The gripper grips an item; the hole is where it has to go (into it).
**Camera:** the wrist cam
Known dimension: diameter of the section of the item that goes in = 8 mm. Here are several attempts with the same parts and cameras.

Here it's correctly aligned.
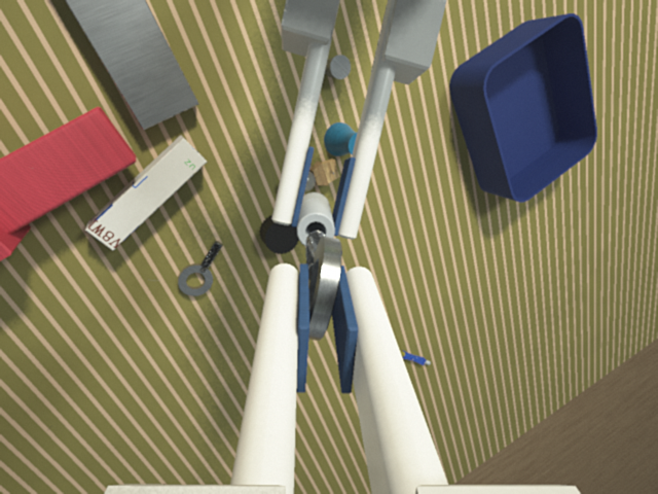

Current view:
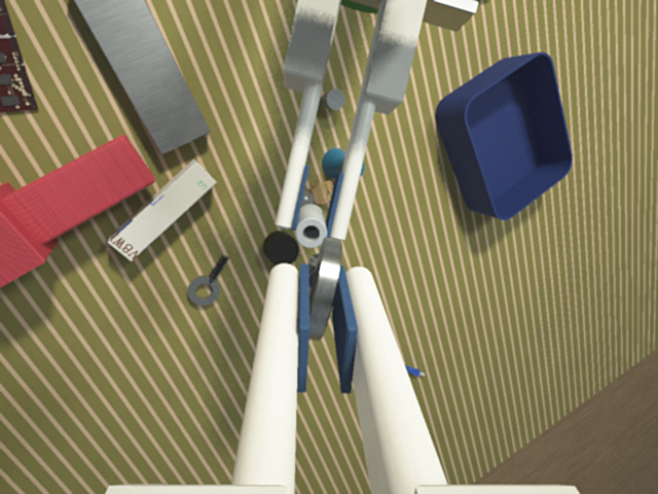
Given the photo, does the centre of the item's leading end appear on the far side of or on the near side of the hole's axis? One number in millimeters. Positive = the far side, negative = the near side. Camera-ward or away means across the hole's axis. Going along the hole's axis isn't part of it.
-0.3
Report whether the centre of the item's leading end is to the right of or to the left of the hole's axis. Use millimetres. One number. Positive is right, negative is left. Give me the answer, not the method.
+2.3
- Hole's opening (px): [311, 233]

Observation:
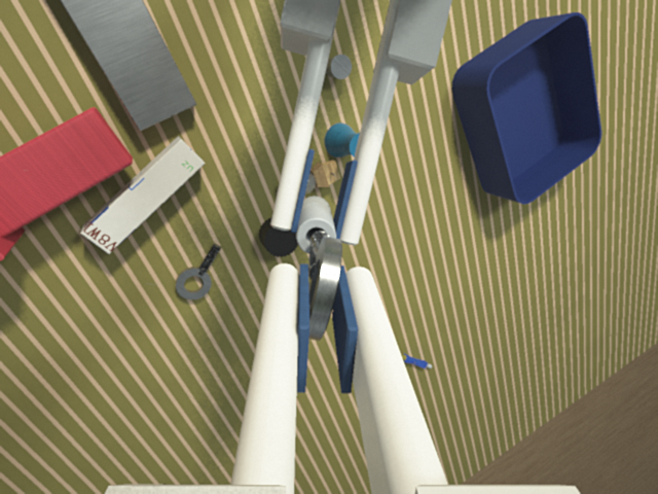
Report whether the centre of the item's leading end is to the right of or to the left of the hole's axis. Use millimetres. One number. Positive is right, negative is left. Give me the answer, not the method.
+1.5
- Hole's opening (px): [316, 237]
